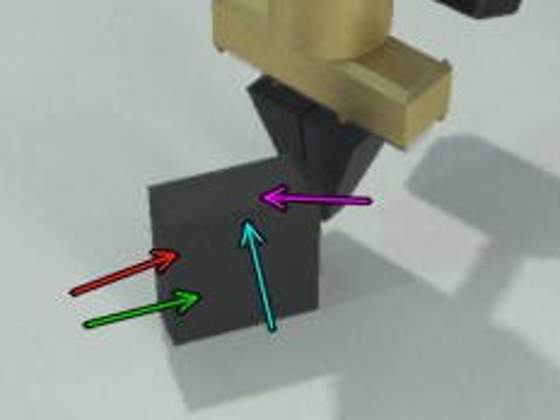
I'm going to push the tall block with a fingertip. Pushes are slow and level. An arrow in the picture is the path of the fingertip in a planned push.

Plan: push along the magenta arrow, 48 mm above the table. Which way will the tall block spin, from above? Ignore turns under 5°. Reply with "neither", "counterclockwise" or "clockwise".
counterclockwise
